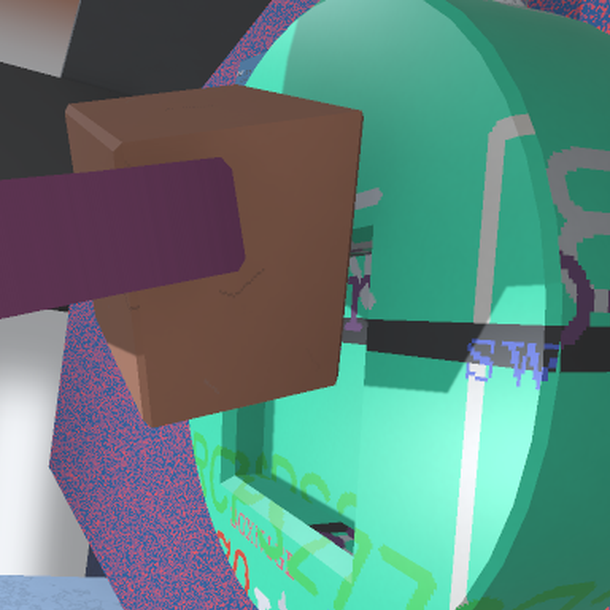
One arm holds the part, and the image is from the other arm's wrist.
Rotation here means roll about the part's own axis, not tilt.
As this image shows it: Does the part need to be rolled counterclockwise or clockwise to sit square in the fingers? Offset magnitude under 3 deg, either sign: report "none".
Counterclockwise
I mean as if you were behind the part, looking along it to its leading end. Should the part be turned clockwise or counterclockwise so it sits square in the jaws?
Counterclockwise
